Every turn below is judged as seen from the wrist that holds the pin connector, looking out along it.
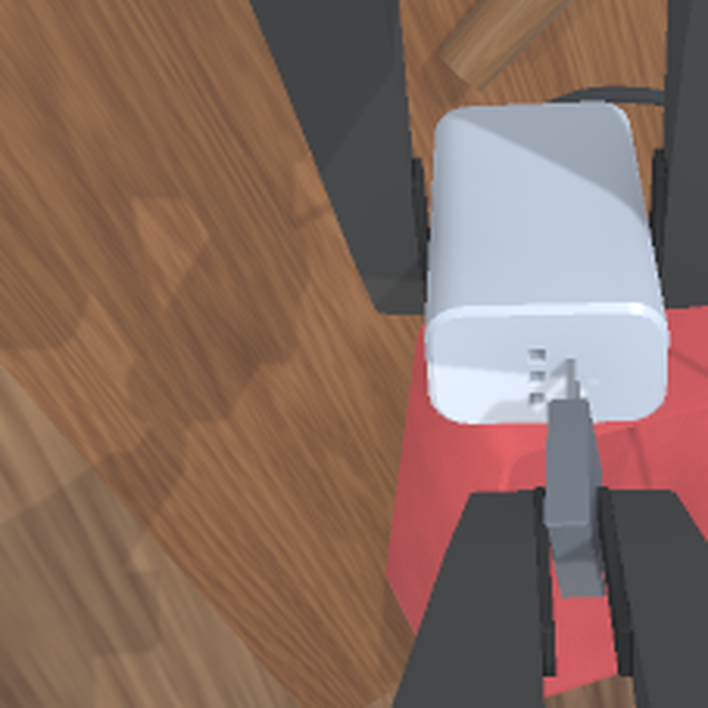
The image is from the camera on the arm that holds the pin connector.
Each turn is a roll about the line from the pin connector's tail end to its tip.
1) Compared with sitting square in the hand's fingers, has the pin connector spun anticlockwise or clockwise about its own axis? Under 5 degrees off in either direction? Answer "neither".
Anticlockwise
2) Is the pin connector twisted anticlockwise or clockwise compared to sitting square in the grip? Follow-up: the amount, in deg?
Anticlockwise, 8 degrees
